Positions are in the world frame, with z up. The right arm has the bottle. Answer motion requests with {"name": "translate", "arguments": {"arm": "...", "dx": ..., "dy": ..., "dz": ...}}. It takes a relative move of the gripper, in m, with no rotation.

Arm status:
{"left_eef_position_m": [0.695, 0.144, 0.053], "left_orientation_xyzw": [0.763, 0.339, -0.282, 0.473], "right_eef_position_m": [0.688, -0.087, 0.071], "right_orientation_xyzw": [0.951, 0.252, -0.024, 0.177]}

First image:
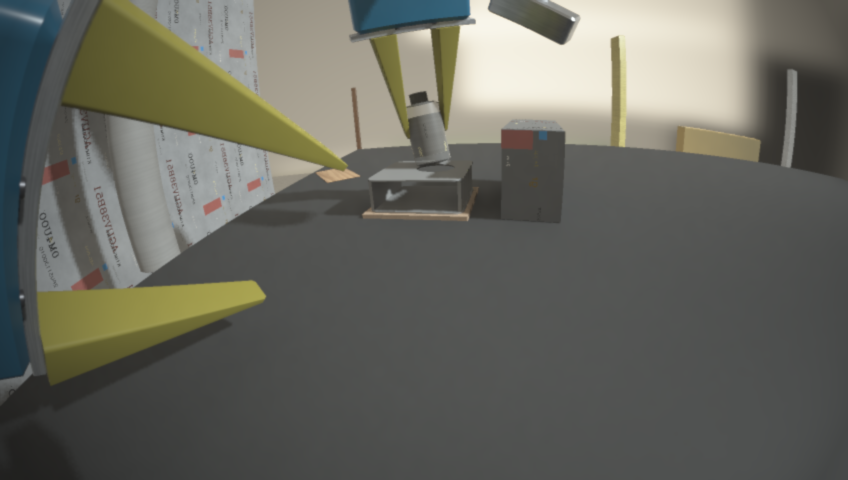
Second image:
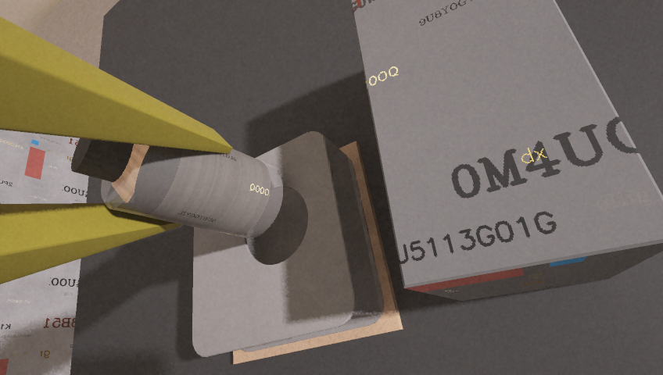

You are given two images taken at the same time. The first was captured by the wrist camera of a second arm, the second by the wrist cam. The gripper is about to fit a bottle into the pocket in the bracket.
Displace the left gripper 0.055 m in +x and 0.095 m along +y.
{"name": "translate", "arguments": {"arm": "left", "dx": 0.055, "dy": 0.095, "dz": 0.000}}
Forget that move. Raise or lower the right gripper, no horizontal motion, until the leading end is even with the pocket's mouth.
{"name": "translate", "arguments": {"arm": "right", "dx": 0.000, "dy": 0.000, "dz": -0.003}}
